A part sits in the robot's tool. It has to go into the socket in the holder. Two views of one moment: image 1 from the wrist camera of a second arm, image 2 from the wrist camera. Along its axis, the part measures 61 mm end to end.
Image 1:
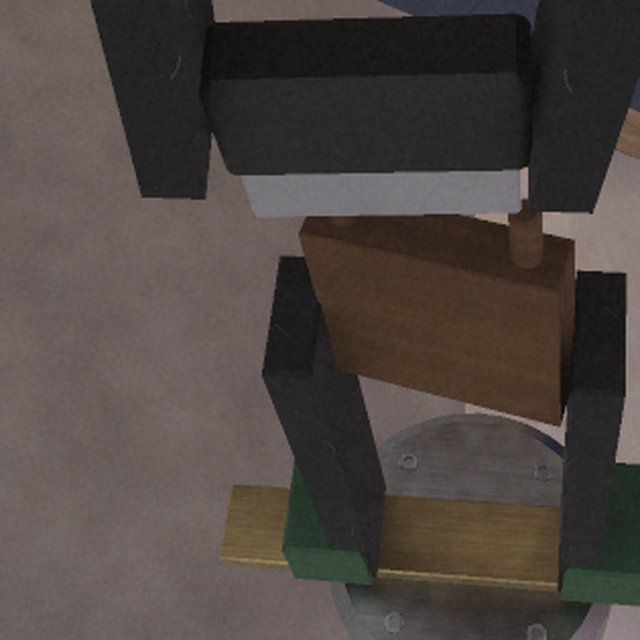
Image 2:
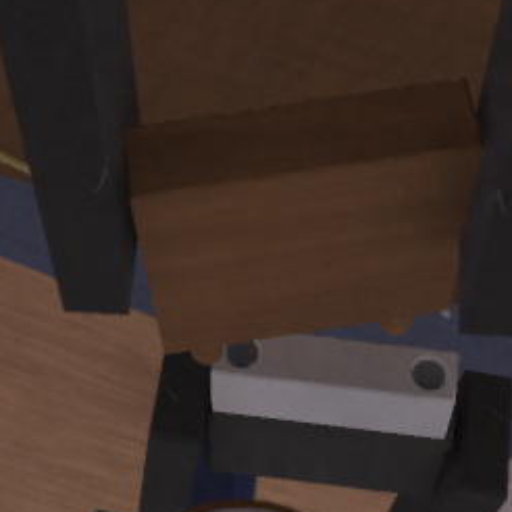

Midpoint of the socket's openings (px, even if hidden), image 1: (387, 188)
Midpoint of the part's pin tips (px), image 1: (427, 189)
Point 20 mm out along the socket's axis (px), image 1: (397, 248)
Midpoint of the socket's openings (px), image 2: (335, 361)
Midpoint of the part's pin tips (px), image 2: (301, 336)
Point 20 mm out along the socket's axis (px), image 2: (342, 297)
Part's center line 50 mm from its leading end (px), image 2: (301, 180)
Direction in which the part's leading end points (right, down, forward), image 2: [0.01, 0.41, 0.91]
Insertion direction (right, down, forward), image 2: [-0.02, 0.50, 0.86]
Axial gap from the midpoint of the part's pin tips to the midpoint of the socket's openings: 3.7 mm
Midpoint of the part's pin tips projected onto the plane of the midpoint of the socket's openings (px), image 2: (300, 348)
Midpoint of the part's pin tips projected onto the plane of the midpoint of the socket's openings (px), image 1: (426, 177)
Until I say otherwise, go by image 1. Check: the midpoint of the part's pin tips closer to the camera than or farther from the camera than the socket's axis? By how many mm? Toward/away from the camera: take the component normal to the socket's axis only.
Farther, 0.8 mm
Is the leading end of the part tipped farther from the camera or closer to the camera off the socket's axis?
Farther
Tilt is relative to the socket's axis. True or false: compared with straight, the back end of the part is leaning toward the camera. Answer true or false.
true
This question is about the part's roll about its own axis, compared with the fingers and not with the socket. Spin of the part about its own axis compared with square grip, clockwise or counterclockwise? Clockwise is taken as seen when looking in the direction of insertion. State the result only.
Counterclockwise
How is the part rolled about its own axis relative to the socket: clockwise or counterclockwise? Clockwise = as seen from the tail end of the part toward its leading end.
Counterclockwise
